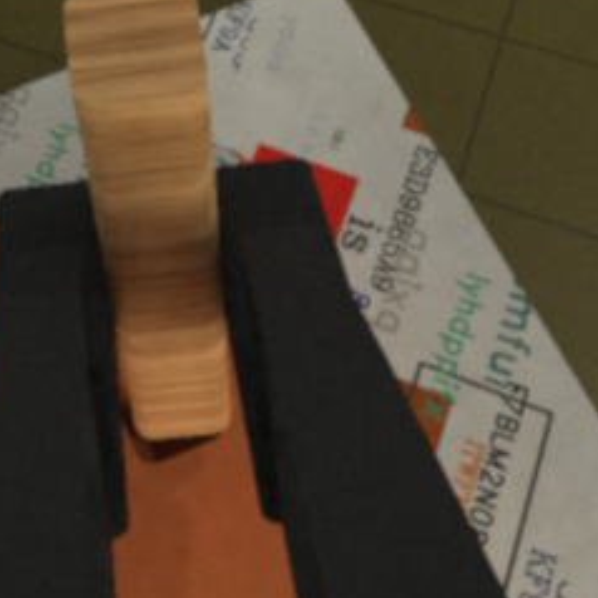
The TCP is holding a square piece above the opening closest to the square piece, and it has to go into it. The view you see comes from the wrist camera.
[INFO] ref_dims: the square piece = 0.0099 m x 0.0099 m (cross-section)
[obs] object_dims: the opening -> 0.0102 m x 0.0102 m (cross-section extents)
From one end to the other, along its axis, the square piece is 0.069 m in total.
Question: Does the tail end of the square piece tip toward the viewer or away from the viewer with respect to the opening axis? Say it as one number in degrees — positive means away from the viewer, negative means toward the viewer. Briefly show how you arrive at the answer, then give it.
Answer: Lower end at (178, 387)
50 mm back along its center line: (149, 160)
If it were straight, that would be at (149, 160)
The difference has a component of 0.0 px toward the viewer
At about 11.2 px/mm, that's 0.0 / 11.2 = 0.0 mm
Its tail end leans asin(0.0 / 50) = 0° that way
Answer: 0
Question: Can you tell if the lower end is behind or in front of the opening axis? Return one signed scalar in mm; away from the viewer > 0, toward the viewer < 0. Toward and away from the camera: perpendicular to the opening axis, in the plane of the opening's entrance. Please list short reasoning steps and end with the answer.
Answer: Lower end at (178, 387), opening at (167, 406)
Gap along the axis ≈ 7.6 mm
Pushed straight in, it lands at (181, 413)
Its miss has a component of 9.0 px toward the viewer
Scale that way ≈ 9.4 px/mm
Offset = 9.0 / 9.4 = 1.0 mm
Answer: -1.0
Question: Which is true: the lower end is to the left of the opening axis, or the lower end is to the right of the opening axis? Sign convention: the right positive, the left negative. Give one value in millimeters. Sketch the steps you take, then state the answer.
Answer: Lower end at (178, 387), opening at (167, 406)
Gap along the axis ≈ 7.6 mm
Pushed straight in, it lands at (181, 413)
Its miss has a component of 13.0 px to the right
Scale that way ≈ 9.3 px/mm
Offset = 13.0 / 9.3 = 1.4 mm
Answer: 1.4
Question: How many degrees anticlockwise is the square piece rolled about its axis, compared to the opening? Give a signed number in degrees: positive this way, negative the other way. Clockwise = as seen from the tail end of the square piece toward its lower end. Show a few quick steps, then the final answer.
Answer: Across its lower end, its midline runs from (130, 392) to (225, 383)
Matched to the opening, that would run from (134, 405) to (222, 369)
So it's rolled about 17° clockwise
Answer: -17
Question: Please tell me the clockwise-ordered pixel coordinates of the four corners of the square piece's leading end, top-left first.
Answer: (125, 345), (219, 336), (233, 431), (136, 440)
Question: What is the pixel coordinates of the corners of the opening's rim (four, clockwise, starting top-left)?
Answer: (105, 380), (191, 345), (231, 432), (142, 469)
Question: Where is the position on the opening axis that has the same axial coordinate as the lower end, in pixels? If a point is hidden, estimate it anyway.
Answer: (163, 380)
